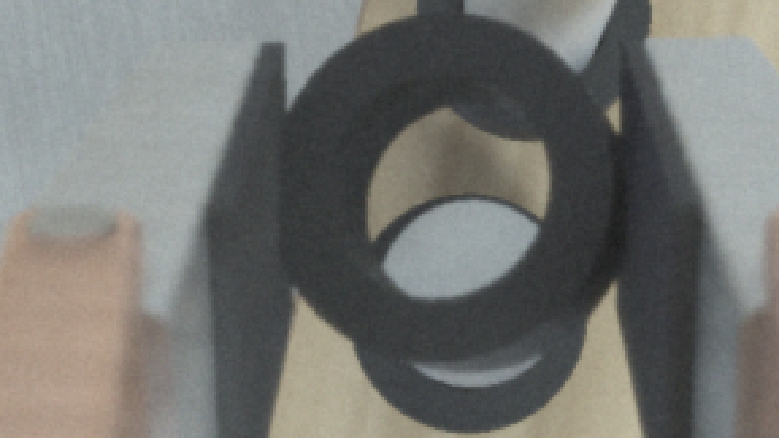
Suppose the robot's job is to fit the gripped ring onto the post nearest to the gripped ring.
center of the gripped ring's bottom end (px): (469,207)
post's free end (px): (472,293)
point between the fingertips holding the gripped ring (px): (453,176)
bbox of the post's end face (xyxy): [379, 200, 564, 386]
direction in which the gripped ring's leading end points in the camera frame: [0.22, 0.17, 0.96]
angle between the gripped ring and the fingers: 31°
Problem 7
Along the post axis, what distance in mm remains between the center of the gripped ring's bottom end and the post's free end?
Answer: Hard to tell from nearly end-on: roughly 6 to 22 mm. A look from the side would help.
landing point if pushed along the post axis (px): (468,218)
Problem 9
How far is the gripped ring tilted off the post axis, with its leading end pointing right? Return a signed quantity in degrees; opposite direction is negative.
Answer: 13
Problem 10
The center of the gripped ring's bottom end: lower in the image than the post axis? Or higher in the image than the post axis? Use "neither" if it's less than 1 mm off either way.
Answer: higher
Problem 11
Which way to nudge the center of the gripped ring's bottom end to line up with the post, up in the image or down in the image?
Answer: down
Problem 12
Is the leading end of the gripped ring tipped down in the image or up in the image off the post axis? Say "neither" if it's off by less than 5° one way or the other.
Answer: neither
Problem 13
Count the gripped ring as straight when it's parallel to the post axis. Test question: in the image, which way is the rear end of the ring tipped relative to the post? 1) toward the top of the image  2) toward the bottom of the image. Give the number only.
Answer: 1
